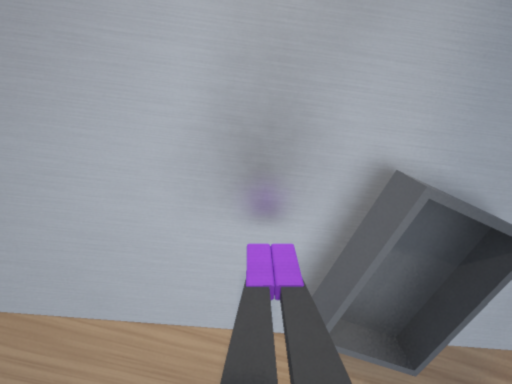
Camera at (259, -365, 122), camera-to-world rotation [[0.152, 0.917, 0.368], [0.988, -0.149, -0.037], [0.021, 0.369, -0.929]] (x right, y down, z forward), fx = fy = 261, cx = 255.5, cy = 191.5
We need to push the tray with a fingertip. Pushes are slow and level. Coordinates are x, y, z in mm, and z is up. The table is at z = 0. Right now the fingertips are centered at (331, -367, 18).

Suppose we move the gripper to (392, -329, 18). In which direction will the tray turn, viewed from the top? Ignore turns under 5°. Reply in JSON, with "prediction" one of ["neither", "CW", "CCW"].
{"prediction": "CCW"}

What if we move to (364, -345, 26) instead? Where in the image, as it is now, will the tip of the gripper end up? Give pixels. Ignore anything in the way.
(325, 309)

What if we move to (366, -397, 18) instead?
(222, 313)

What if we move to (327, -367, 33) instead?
(271, 264)
